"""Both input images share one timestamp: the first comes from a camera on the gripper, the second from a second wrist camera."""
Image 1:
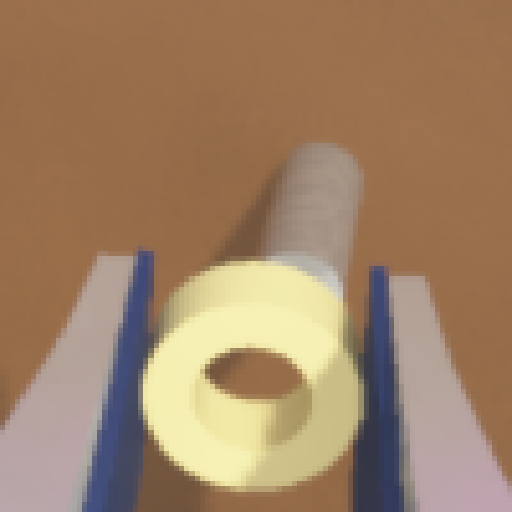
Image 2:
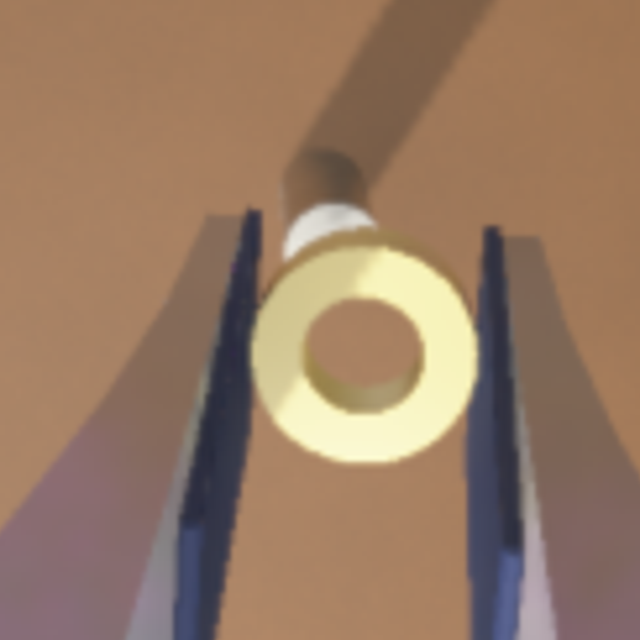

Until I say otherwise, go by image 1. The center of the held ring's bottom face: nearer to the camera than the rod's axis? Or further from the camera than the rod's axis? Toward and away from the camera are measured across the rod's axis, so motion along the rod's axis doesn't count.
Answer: Nearer
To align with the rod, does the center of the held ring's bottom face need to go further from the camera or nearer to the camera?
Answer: Further
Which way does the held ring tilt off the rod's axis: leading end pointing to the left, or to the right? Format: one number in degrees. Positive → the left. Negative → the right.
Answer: 5
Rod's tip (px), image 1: (295, 294)
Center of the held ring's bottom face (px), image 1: (255, 352)
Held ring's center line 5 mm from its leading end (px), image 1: (252, 391)
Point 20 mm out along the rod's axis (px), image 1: (262, 442)
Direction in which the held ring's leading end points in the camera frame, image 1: [0.10, -0.45, 0.89]
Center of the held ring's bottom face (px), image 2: (365, 329)
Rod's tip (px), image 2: (334, 250)
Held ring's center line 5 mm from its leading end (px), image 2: (363, 351)
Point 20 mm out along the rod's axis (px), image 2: (351, 332)
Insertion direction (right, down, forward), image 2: [0.00, -0.22, 0.98]
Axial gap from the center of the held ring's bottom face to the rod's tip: 1.23 cm
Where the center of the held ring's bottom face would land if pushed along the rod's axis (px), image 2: (354, 280)
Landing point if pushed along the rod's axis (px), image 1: (276, 266)
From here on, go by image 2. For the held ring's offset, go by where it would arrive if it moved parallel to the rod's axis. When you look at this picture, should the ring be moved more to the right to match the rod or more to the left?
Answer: left
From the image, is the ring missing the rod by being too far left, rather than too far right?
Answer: No
